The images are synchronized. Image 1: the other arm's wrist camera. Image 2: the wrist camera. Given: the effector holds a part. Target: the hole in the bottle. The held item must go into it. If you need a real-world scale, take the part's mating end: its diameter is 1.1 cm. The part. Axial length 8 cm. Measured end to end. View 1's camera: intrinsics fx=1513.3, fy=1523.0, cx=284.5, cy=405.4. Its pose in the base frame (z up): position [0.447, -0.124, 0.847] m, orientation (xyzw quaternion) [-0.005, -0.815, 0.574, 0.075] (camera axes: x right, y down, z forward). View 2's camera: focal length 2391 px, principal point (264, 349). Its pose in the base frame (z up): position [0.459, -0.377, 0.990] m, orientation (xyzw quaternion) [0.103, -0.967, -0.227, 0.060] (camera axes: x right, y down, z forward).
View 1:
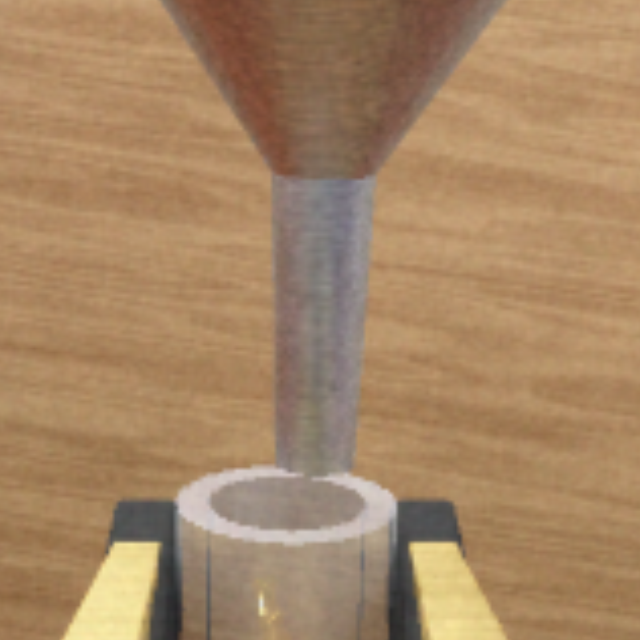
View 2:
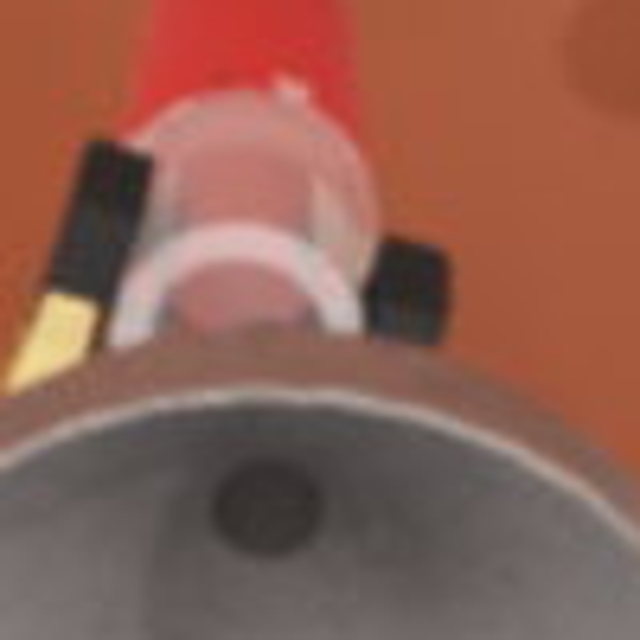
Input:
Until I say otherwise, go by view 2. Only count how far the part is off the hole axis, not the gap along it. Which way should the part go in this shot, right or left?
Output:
It should go left.
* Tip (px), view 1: (314, 463)
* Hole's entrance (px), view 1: (287, 502)
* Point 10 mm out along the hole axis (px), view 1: (289, 415)
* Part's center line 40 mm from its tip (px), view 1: (326, 91)
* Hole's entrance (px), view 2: (237, 341)
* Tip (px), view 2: (268, 361)
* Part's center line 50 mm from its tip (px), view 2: (267, 614)
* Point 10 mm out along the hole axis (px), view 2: (236, 382)
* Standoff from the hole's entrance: 4.3 mm
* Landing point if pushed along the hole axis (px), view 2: (268, 344)
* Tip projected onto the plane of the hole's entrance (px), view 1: (313, 500)

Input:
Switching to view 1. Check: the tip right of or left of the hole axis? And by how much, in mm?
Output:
Right, 2.9 mm

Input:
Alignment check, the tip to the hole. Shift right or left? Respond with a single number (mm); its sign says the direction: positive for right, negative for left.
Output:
-2.9
